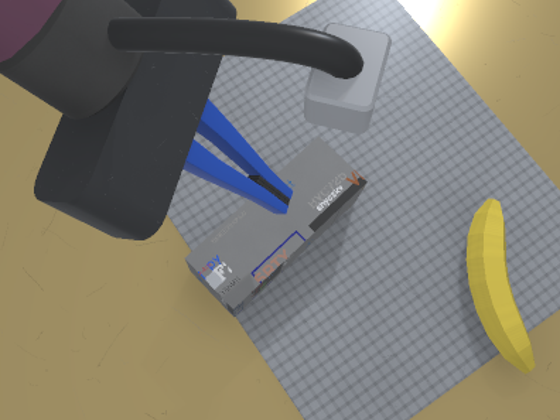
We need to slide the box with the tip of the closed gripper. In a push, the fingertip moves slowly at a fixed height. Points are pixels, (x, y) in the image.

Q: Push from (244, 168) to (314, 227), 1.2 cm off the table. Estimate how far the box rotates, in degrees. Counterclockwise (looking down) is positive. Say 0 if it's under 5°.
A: -36
